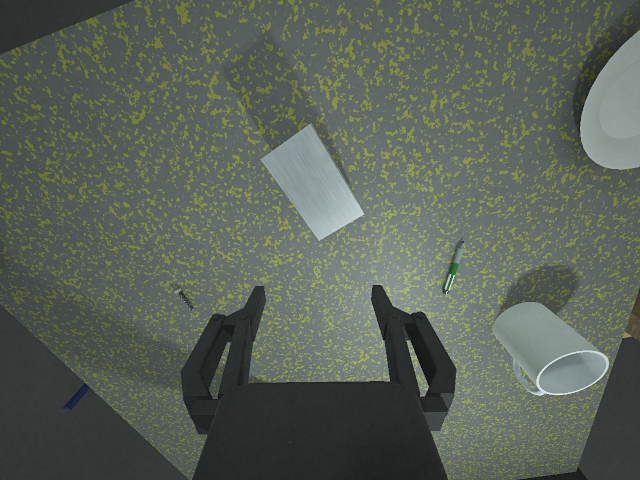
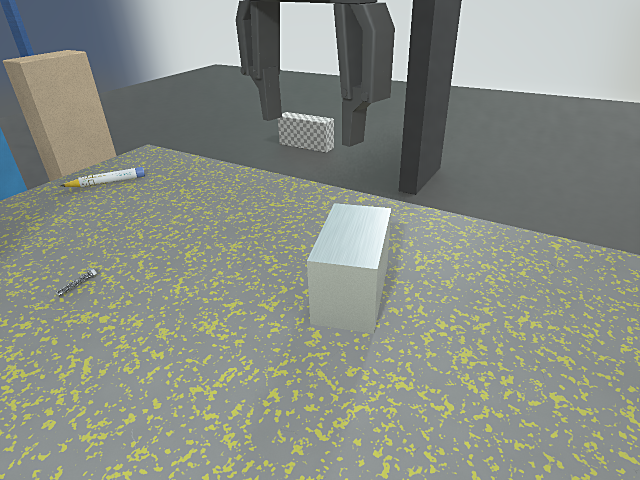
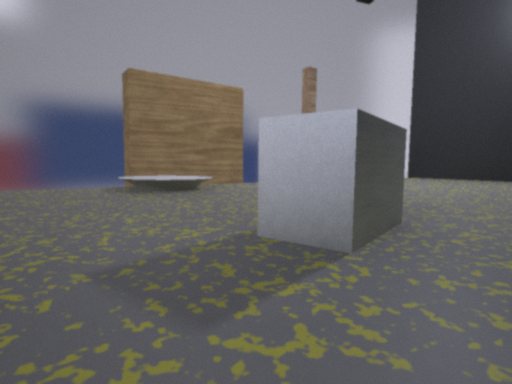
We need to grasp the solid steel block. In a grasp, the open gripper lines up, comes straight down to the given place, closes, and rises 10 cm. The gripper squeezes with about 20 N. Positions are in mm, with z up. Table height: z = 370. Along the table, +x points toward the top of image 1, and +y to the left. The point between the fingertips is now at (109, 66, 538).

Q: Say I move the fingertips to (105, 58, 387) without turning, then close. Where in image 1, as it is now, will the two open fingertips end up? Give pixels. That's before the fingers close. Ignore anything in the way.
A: (294, 219) and (353, 219)

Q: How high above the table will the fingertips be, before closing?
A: 17 mm

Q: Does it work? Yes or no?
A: No
